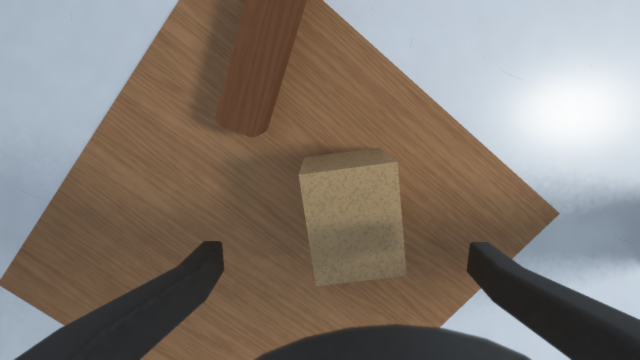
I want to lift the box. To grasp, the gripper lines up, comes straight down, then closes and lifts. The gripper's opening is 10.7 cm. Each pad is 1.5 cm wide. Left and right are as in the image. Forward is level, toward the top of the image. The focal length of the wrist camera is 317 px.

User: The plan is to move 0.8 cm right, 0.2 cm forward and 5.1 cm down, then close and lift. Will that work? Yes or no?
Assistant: Yes

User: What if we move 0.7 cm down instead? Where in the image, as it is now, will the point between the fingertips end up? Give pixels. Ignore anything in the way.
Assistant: [344, 249]

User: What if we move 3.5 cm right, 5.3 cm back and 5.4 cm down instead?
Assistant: [392, 293]

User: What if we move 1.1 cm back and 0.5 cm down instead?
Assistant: [344, 274]

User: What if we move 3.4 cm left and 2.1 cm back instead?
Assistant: [268, 300]

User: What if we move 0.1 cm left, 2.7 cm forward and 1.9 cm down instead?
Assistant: [341, 186]

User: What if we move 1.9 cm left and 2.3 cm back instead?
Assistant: [302, 302]
